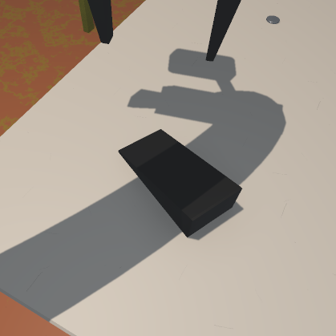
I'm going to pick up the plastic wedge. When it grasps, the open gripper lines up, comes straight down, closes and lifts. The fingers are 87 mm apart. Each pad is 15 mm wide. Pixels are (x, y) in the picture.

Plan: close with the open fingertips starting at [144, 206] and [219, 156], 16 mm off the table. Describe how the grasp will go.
It's held firmly, and lifts cleanly.
